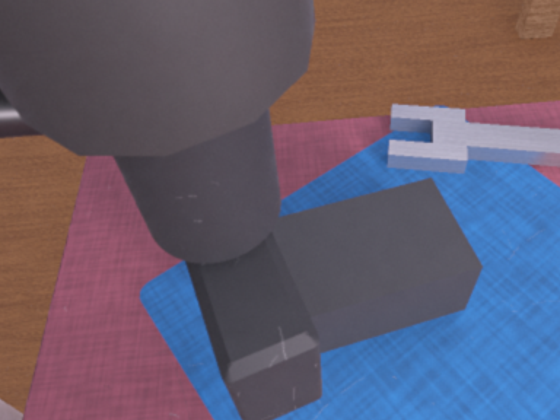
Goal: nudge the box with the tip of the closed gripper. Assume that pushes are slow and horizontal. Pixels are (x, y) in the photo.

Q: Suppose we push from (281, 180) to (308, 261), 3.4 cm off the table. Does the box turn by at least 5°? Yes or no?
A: Yes
